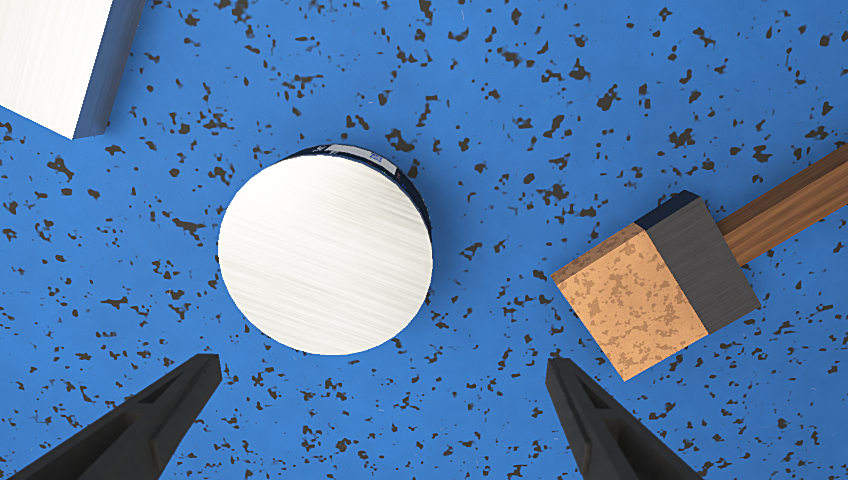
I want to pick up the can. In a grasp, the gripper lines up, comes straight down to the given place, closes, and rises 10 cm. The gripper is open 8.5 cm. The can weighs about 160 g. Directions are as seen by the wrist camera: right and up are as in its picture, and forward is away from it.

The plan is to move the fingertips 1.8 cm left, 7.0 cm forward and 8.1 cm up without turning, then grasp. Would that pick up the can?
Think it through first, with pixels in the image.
Open fingertips: (250, 122) and (457, 125)
Their height above the table: 1.1 cm
Way in: clear.
Between the pads: nothing. They close 0.5 cm to the side of it.
Answer: No.

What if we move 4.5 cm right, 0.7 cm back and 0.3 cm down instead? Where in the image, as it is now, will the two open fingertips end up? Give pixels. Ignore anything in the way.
(392, 385) and (738, 389)

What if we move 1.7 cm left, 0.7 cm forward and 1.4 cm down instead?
(172, 408) and (479, 412)
